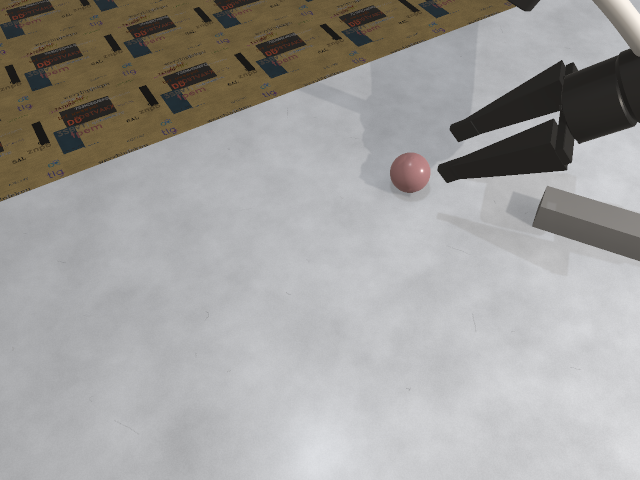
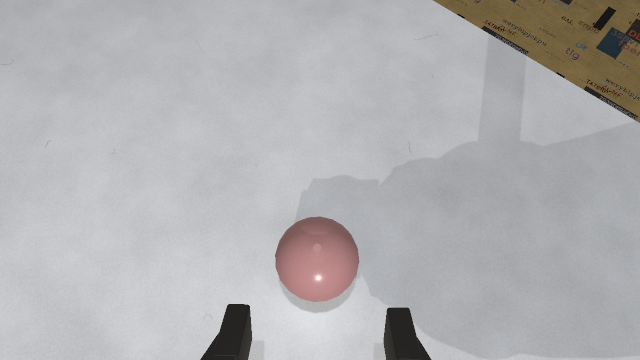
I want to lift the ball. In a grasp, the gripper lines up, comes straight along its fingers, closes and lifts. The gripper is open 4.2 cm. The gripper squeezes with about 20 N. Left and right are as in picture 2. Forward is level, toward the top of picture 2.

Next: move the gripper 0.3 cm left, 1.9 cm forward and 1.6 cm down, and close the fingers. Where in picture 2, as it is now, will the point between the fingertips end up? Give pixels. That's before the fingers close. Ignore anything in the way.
(310, 272)

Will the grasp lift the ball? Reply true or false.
false

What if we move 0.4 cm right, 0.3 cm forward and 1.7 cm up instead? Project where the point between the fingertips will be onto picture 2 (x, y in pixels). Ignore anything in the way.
(331, 306)

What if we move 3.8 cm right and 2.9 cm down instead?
(418, 330)
